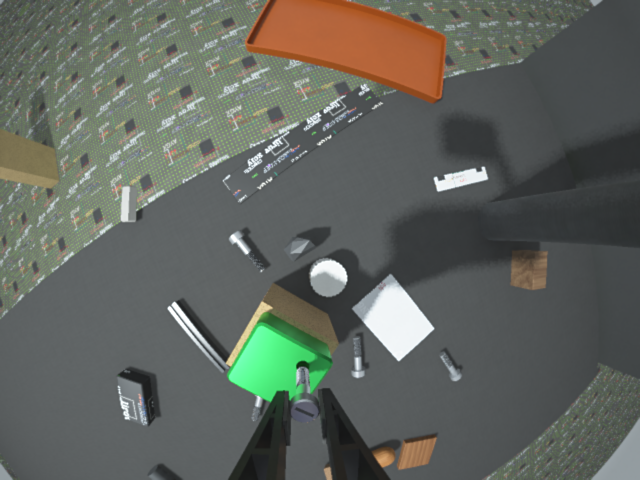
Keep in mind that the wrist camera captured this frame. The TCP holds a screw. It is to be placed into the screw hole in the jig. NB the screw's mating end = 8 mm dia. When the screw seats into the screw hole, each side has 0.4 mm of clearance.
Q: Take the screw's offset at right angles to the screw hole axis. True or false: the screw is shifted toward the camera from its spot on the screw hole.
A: False
